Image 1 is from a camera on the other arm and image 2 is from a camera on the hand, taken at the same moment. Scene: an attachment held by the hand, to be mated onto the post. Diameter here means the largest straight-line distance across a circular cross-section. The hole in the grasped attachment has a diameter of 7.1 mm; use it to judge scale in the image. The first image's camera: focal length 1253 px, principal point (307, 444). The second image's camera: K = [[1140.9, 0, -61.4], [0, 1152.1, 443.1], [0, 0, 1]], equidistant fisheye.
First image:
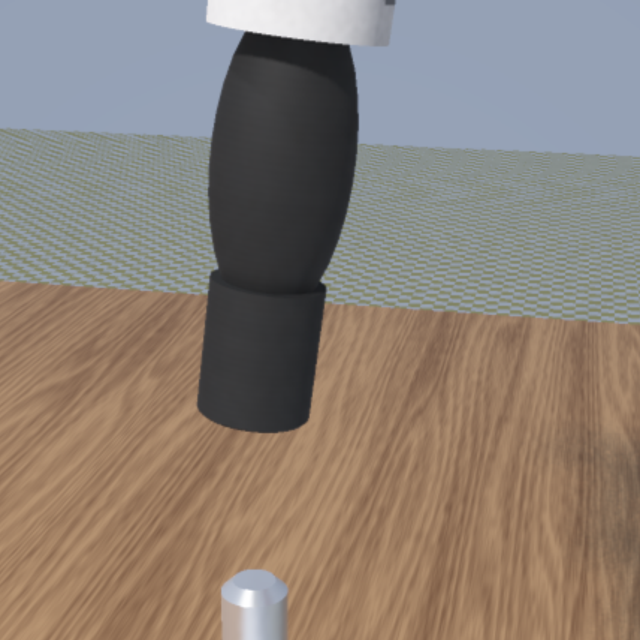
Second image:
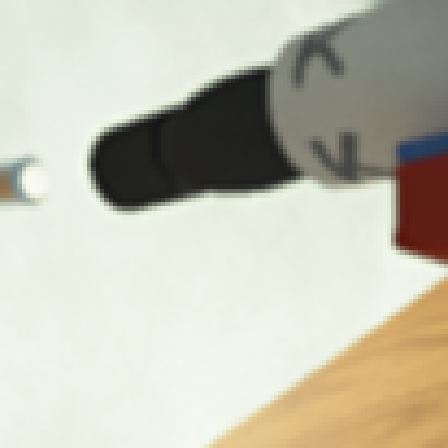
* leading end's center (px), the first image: (252, 413)
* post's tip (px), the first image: (254, 579)
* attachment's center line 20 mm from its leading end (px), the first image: (277, 205)
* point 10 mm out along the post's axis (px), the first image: (253, 490)
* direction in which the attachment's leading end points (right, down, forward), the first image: [-0.13, 0.92, 0.36]
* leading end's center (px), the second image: (122, 169)
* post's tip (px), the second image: (35, 180)
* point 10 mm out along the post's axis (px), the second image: (81, 174)
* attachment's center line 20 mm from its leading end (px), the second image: (229, 138)
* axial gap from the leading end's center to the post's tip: 18 mm
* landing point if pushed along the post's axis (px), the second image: (35, 180)
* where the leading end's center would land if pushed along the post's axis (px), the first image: (254, 579)
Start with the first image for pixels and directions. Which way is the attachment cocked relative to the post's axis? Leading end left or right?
left
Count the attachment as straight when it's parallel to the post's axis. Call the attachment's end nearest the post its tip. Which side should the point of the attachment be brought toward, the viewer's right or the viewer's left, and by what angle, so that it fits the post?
The viewer's right, 7°
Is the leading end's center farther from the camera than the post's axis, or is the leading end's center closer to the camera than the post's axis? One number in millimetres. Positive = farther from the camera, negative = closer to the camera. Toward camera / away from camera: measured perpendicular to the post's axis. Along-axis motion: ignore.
0
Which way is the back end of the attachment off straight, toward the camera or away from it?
Away from the camera, by 2°.
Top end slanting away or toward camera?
away
